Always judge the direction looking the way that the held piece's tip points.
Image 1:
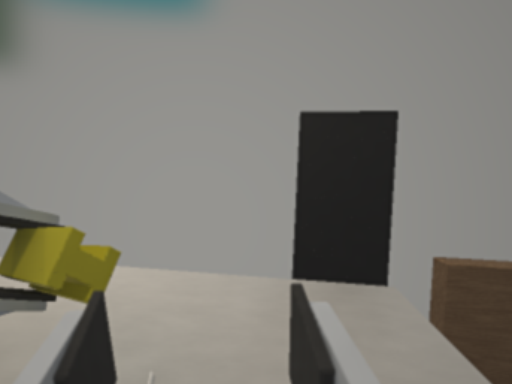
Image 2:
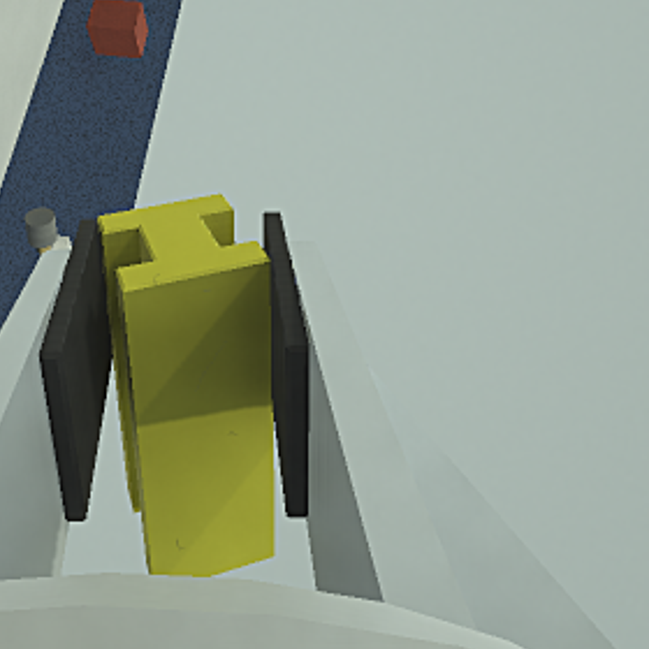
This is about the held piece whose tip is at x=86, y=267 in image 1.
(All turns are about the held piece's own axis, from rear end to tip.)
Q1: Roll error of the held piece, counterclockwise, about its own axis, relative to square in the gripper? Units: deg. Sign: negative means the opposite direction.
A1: 17
